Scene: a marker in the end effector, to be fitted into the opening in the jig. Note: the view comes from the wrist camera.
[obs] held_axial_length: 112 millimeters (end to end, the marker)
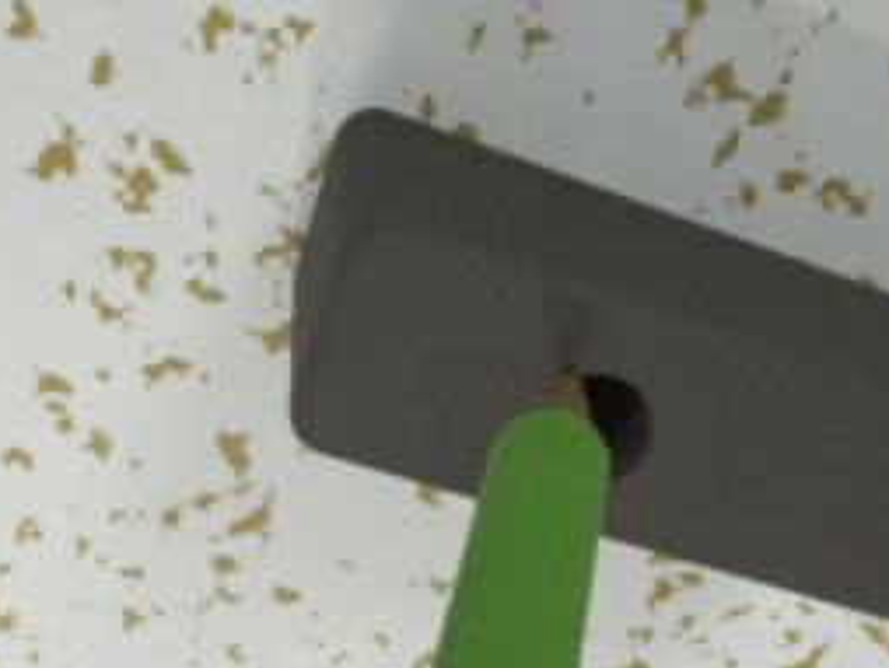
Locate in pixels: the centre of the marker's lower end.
[569, 366]

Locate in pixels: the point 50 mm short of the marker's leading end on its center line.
[512, 638]

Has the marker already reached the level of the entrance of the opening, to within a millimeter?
yes

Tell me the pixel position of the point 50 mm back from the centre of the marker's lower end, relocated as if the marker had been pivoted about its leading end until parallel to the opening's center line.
[650, 651]

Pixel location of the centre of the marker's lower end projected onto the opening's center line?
[590, 434]

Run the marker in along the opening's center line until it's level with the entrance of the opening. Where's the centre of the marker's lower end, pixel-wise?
[569, 365]

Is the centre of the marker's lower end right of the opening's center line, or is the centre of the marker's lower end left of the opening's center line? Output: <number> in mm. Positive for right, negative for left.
0

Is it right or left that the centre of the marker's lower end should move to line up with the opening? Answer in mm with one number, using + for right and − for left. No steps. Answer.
0

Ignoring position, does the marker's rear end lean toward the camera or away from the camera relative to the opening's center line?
toward

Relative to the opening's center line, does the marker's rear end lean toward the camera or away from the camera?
toward

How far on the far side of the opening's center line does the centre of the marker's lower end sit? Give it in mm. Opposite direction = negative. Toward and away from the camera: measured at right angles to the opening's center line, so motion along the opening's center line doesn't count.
-8

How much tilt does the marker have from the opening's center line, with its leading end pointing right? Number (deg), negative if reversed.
12

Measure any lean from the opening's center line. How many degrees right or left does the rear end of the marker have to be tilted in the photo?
12° right.
